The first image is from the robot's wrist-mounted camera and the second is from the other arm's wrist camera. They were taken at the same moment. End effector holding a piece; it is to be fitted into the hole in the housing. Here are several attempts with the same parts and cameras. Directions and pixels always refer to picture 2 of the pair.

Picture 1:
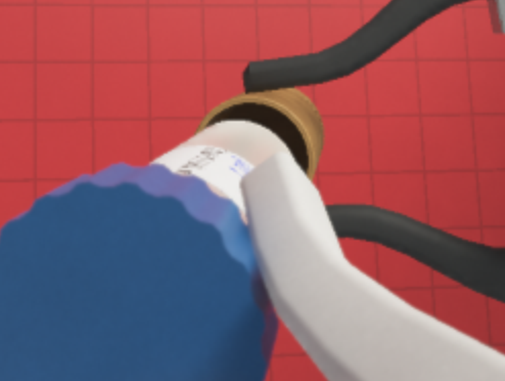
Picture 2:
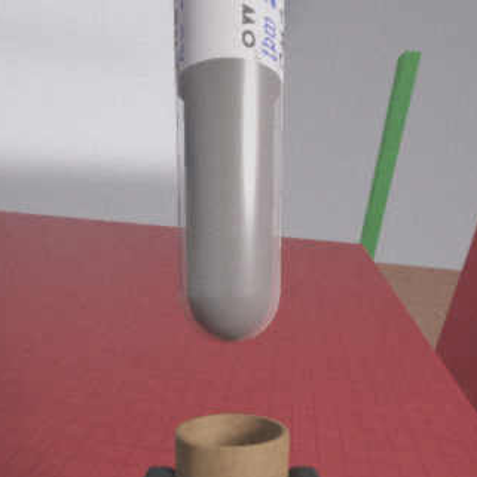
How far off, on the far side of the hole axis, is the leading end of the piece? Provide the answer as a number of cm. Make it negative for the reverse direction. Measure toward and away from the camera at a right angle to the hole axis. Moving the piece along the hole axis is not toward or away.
-0.06

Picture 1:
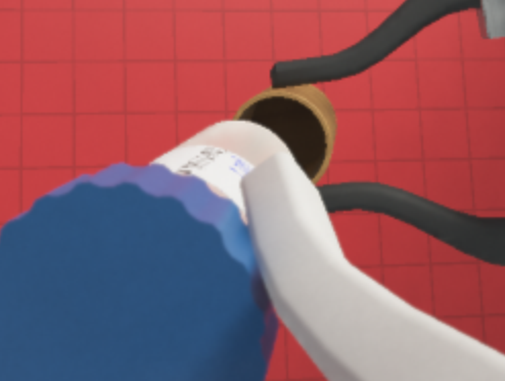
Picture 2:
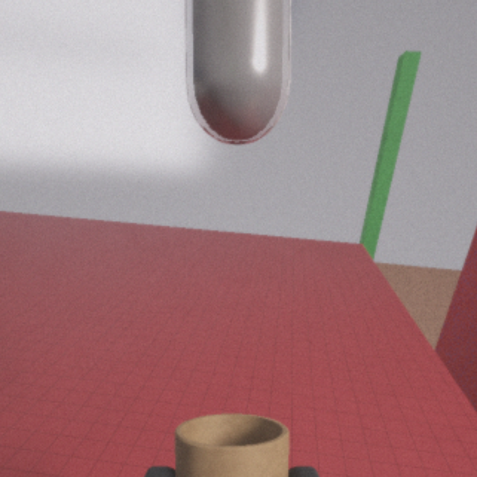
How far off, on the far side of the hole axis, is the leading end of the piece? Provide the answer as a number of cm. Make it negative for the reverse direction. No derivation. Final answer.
0.17
